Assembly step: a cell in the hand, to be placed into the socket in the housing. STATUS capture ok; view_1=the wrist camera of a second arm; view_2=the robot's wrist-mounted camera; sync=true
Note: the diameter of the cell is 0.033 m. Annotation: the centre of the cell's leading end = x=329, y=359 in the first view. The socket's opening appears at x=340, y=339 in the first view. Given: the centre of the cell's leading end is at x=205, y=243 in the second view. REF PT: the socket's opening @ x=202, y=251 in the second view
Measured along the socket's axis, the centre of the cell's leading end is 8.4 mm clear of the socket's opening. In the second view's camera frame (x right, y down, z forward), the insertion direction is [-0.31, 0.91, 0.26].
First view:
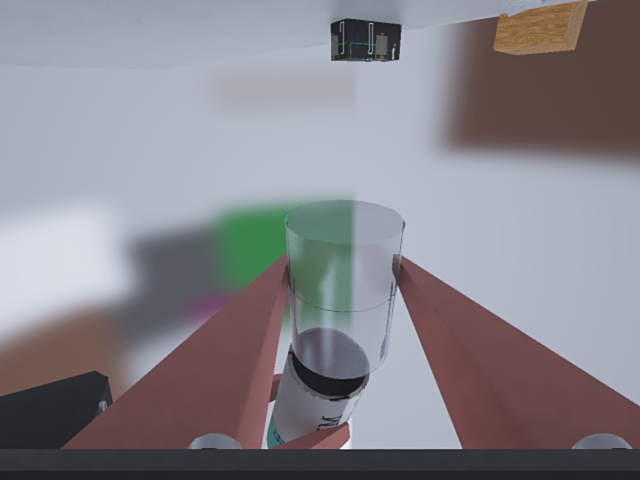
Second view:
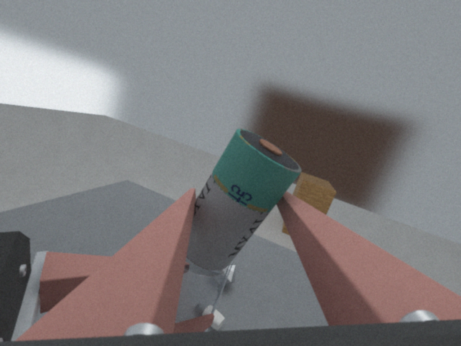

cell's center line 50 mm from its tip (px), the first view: x=304, y=425
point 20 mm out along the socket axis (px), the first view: x=338, y=376
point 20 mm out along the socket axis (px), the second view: x=212, y=220
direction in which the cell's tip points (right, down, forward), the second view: [-0.49, 0.79, 0.37]
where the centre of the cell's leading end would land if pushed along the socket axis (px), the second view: x=201, y=256
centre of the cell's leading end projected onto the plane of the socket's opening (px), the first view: x=329, y=343

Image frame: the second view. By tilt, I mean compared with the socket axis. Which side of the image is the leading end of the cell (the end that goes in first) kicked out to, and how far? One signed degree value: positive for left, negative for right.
12°

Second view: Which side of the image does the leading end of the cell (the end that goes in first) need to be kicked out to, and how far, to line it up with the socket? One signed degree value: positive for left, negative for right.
-12°

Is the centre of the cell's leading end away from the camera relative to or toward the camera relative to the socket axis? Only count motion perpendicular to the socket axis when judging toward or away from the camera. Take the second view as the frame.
toward

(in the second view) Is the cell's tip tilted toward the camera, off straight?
No.

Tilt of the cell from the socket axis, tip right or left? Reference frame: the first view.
right

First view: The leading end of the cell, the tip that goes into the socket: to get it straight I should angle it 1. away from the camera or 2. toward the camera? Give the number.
1

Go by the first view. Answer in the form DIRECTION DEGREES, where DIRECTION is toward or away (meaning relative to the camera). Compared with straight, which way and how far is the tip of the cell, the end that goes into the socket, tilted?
toward 5
